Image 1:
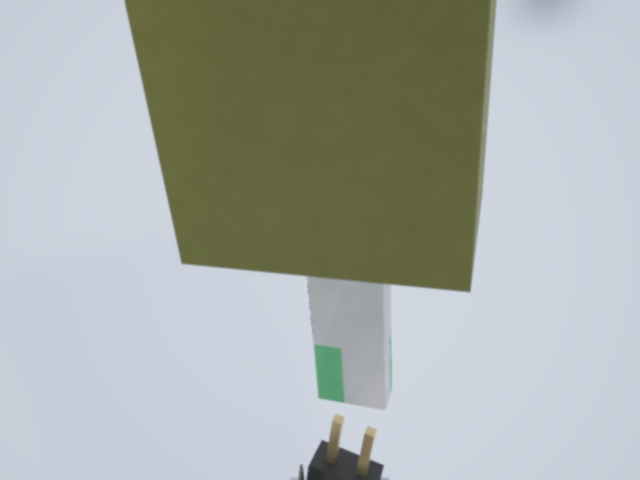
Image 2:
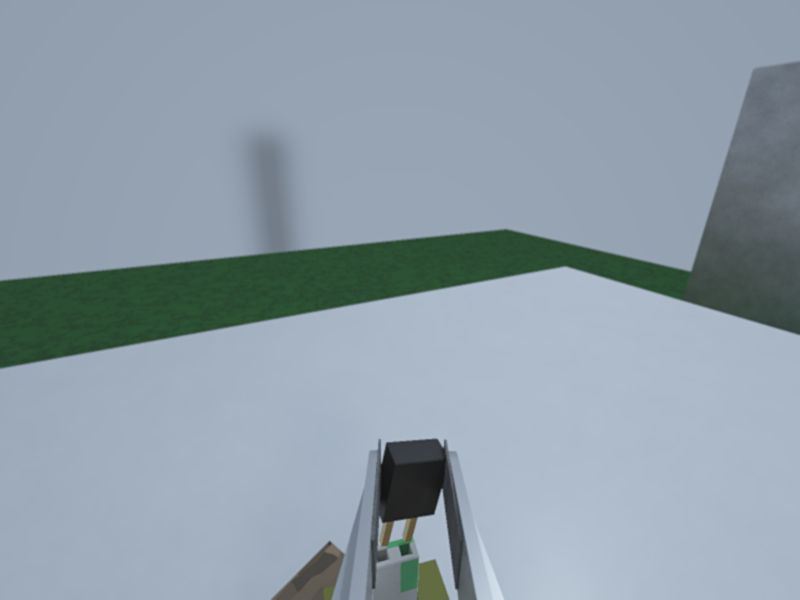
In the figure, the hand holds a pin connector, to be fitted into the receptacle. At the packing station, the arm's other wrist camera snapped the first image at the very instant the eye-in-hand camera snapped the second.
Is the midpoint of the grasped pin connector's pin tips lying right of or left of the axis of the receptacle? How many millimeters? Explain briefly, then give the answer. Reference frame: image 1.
Tip at (354, 425), receptacle at (355, 393)
Gap along the axis ≈ 7.7 mm
Pushed straight in, it lands at (353, 399)
Its miss has a component of 2.5 px left
Scale that way ≈ 4.39 px/mm
Offset = 2.5 / 4.39 = 0.6 mm
Final answer: left, 0.6 mm
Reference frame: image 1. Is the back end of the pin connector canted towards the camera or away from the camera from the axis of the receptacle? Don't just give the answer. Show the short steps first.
Tip at (354, 425)
10 mm back along its center line: (348, 453)
If it were straight, that would be at (356, 455)
The difference has a component of 1.9 px away from the camera
At about 3.31 px/mm, that's 1.9 / 3.31 = 0.6 mm
Its back end leans asin(0.6 / 10) = 3° that way, so its tip points towards the camera
Final answer: away
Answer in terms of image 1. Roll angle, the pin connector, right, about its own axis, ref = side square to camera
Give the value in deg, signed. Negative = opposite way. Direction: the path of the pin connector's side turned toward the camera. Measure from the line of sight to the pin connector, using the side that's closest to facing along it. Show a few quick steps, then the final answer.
Across its tip, its midline runs from (333, 416) to (375, 433)
Square to the camera, that would run from (332, 419) to (376, 430)
So it's rolled about 10° left
Final answer: -10
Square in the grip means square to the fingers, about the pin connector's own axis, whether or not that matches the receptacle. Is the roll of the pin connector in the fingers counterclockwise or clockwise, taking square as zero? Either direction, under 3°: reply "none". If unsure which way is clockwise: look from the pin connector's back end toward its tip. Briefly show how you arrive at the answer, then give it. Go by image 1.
Across its tip, its midline runs from (333, 416) to (375, 433)
Square in the fingers, that would run from (332, 422) to (376, 427)
So it's rolled about 19° counterclockwise
Final answer: counterclockwise
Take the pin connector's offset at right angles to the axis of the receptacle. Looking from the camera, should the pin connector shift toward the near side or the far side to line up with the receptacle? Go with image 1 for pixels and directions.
Far side
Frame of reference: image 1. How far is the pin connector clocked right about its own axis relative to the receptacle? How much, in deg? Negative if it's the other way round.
-4
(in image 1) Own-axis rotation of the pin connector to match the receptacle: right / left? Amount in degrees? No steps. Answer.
right, 4°
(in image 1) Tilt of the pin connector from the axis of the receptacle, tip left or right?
right
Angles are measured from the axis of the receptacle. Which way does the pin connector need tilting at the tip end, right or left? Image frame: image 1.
Left
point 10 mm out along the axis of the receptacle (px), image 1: (357, 426)
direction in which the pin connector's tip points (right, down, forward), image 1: [0.10, -0.87, -0.49]
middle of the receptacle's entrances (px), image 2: (393, 551)
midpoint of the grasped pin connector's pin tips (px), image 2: (395, 540)
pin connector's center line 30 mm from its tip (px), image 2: (414, 466)
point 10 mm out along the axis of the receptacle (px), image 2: (393, 530)
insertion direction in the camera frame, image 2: [-0.01, 0.93, 0.36]
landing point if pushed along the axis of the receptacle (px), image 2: (395, 556)
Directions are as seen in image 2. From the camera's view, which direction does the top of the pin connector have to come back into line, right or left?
Left
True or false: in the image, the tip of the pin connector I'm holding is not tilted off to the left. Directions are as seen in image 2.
False
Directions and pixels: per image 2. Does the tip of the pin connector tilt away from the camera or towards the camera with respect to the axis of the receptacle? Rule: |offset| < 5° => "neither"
neither
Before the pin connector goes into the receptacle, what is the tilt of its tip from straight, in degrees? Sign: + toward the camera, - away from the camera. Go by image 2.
+3°
